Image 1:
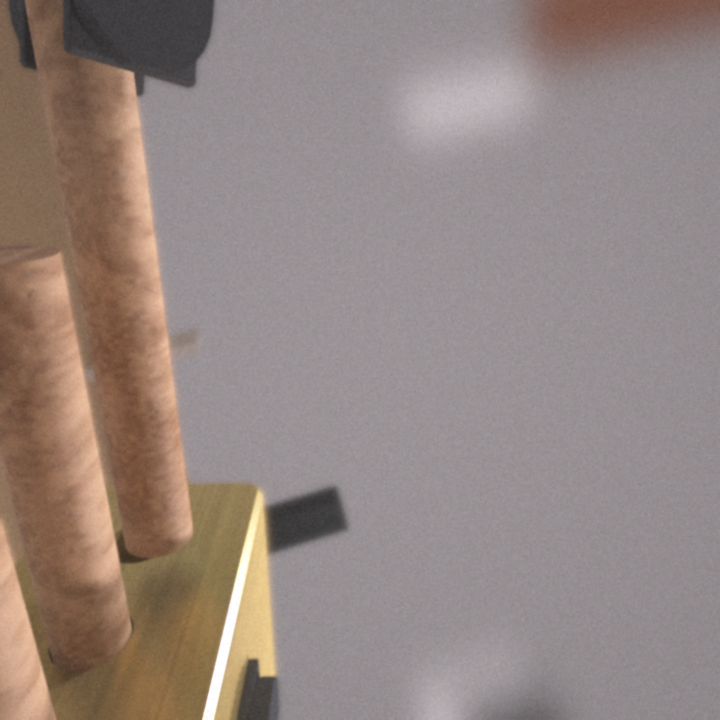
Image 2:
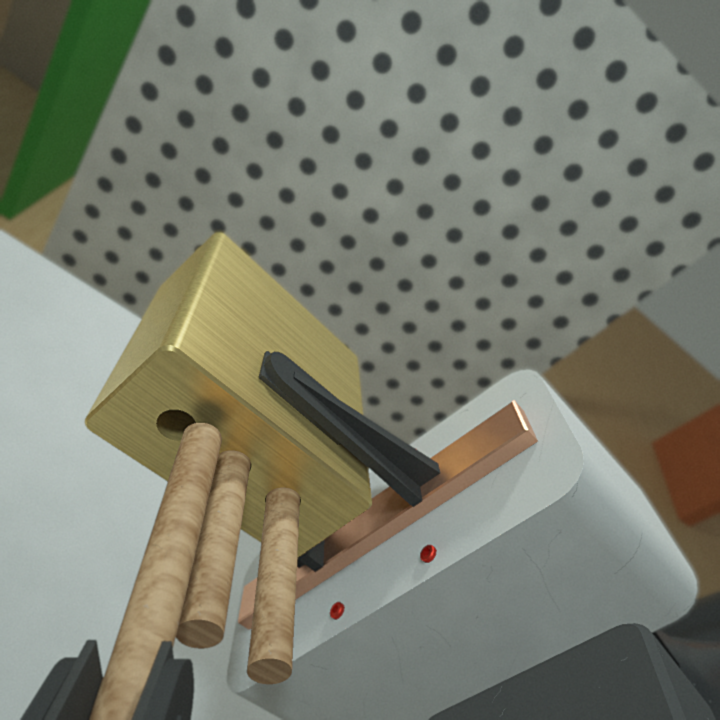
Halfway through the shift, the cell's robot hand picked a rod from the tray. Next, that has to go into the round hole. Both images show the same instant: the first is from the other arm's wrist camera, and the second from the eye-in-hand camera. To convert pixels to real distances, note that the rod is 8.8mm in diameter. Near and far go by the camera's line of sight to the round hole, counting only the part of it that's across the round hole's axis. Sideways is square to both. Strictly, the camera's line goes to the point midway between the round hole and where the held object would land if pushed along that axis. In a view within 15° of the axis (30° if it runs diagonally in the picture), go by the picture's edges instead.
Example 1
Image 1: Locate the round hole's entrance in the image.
(139, 541)
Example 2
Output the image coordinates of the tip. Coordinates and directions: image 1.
(159, 535)
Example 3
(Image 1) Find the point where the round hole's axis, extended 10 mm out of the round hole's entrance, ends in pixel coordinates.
(129, 483)
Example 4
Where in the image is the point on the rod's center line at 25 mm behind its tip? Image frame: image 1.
(132, 365)
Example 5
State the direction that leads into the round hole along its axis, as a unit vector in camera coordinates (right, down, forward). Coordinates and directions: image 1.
[0.00, 0.93, 0.38]
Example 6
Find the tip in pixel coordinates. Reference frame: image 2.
(202, 438)
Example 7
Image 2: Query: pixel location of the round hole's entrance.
(176, 425)
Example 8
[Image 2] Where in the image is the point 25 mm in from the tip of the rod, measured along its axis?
(179, 520)
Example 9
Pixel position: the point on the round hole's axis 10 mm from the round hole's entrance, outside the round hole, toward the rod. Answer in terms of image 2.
(167, 453)
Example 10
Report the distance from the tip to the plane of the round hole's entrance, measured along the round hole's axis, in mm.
5
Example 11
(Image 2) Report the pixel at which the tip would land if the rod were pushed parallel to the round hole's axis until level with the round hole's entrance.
(206, 425)
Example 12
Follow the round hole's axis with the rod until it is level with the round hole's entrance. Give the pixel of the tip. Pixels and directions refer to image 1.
(163, 563)
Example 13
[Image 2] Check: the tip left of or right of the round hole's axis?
right
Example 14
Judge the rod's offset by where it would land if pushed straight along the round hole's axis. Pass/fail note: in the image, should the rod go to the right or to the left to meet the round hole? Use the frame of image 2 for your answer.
To the left
